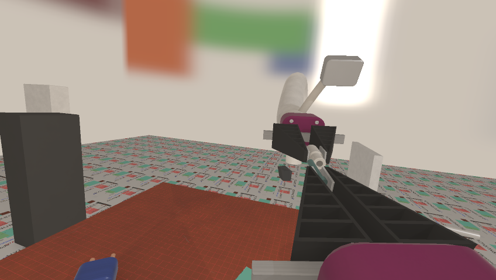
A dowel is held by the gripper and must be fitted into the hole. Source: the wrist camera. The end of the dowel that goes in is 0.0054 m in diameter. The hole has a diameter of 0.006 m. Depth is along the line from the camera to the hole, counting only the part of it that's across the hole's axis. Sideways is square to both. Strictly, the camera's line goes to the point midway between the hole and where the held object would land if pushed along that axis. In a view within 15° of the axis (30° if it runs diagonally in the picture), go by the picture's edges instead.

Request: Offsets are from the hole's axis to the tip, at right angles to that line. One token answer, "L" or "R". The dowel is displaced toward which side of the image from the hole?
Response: L
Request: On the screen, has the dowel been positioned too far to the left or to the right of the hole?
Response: It has been positioned too far to the left.
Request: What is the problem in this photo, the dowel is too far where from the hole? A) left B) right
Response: A
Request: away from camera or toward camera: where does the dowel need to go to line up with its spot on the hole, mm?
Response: away from camera, 8.8 mm
